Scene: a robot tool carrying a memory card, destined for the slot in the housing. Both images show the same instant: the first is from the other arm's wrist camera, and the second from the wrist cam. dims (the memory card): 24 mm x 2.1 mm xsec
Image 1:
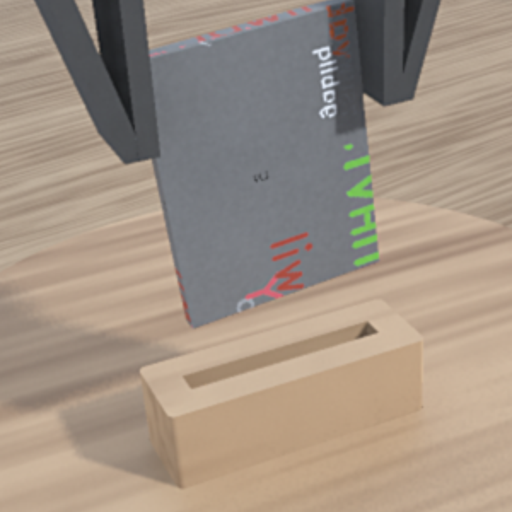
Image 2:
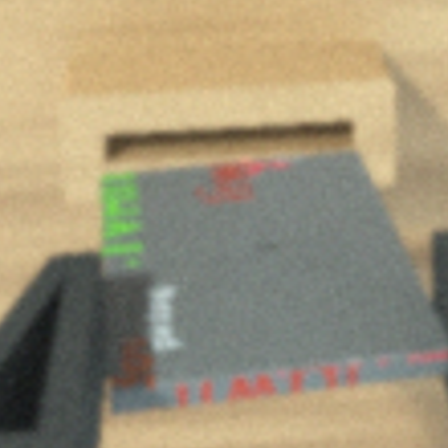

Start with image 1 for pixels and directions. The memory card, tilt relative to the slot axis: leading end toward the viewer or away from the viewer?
Away
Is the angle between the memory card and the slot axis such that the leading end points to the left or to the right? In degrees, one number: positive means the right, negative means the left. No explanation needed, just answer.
4.2
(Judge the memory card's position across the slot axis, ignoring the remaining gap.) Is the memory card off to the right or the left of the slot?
It's off to the right.
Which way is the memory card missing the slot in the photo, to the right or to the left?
It's missing it to the right.
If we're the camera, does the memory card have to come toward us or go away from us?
away from us
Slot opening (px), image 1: (282, 353)
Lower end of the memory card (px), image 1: (284, 291)
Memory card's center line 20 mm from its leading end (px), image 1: (260, 134)
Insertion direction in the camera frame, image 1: [0.05, 0.86, 0.51]
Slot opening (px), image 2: (229, 141)
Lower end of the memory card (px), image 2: (230, 171)
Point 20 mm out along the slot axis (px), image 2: (236, 246)
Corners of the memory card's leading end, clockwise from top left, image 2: (99, 173), (357, 148), (358, 169), (101, 194)
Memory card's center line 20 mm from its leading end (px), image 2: (260, 288)
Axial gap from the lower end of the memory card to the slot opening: 9.6 mm
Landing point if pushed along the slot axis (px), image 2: (227, 125)
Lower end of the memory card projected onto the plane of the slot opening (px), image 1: (289, 360)
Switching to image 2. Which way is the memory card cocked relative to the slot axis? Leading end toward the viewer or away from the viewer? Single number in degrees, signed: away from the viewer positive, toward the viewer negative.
0.4
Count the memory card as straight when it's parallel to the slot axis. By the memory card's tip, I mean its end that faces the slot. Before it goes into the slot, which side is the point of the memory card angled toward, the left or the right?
It's angled toward the left.
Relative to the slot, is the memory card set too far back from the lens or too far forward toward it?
Too far forward toward the lens, 1.7 mm.
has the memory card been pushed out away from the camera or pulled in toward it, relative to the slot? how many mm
pulled in toward the camera, 1.7 mm
